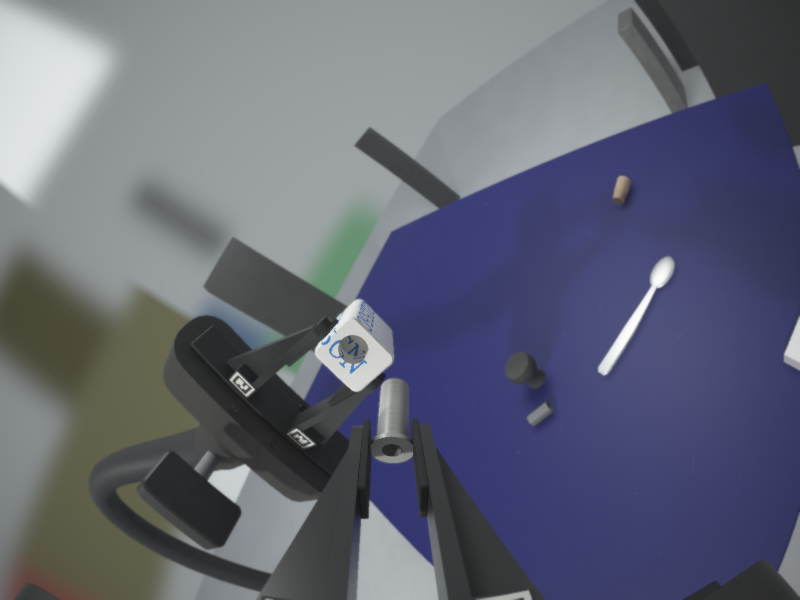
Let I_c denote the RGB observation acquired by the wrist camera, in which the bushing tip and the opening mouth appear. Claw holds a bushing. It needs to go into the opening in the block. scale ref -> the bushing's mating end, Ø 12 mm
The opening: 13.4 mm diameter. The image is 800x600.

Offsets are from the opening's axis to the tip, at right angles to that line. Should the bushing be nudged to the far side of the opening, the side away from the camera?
No
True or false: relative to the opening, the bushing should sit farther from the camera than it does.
False
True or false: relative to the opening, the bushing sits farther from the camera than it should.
True
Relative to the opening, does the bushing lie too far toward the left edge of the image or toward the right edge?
It lies too far toward the right edge.
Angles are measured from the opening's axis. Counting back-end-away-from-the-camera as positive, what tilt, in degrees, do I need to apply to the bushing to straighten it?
-18 degrees
